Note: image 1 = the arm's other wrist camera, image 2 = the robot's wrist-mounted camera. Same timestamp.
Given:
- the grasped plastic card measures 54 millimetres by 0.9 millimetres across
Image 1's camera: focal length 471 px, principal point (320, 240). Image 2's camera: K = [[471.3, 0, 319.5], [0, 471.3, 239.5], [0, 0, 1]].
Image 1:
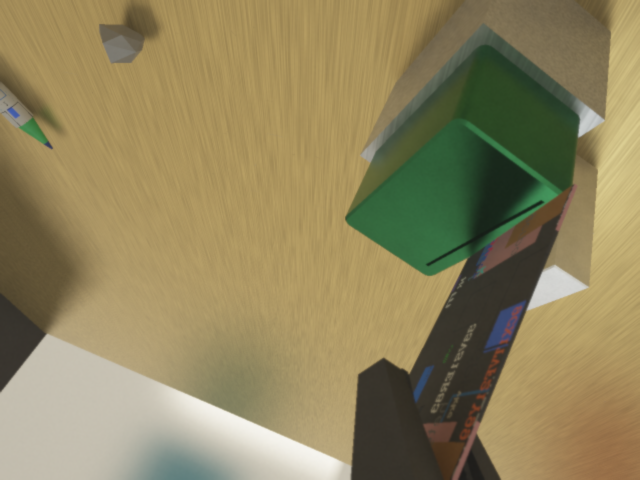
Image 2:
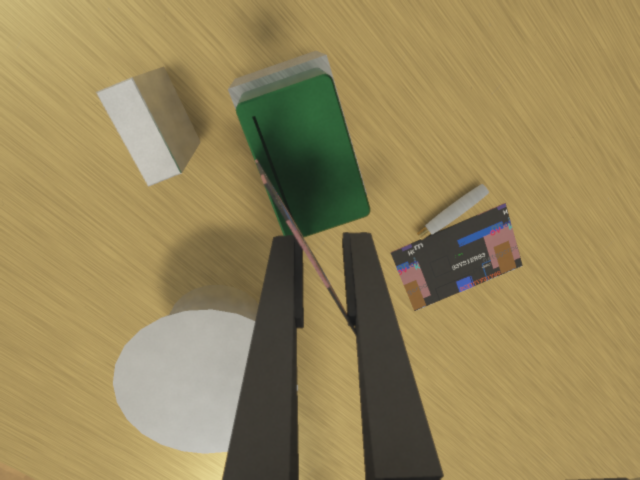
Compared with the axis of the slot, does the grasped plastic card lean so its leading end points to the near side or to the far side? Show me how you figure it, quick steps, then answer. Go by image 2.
If it were straight, the grasped plastic card would be seen about 21° from end-on
It's seen about 12° from end-on
Its tail end leans 21 - 12 = 9° to the near side, so its leading end points to the far side
Final answer: far side

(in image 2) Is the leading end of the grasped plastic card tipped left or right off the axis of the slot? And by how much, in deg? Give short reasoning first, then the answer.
Leading end at (287, 212)
50 mm back along its center line: (300, 238)
If it were straight, that would be at (292, 262)
The difference has a component of 9.9 px right
At about 2.88 px/mm, that's 9.9 / 2.88 = 3.4 mm
Its tail end leans asin(3.4 / 50) = 4° that way, so its leading end points left
Final answer: left, 4°

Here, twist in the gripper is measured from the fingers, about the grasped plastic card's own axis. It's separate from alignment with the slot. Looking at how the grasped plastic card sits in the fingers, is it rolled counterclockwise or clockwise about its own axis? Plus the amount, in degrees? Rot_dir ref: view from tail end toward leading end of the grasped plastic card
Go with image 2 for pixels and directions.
counterclockwise, 27°

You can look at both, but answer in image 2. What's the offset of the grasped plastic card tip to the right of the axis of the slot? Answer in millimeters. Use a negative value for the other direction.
+3.8

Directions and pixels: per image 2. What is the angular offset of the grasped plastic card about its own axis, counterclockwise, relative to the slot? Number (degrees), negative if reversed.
+11

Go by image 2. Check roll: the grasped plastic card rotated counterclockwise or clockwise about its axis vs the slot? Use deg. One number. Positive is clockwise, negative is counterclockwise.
-11

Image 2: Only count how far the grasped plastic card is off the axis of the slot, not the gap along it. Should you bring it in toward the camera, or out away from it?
In toward the camera

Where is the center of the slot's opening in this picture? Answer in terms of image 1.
(476, 237)

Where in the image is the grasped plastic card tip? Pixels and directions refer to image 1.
(513, 227)

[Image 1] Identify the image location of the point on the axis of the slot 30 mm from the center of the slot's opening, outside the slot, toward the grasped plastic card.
(457, 313)

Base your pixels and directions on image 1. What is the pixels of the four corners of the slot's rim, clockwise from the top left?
(426, 263), (538, 201), (542, 203), (429, 265)

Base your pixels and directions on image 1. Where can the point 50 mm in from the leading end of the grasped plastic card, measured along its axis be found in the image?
(446, 371)

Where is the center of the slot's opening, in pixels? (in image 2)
(275, 176)

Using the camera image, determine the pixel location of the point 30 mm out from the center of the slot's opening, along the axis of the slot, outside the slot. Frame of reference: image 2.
(277, 198)

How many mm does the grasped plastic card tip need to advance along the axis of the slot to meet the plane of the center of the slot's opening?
4.0 mm

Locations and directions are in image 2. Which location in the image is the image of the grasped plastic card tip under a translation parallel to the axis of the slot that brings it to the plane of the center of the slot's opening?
(287, 209)

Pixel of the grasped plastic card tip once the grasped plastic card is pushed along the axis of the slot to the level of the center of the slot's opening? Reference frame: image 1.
(515, 217)
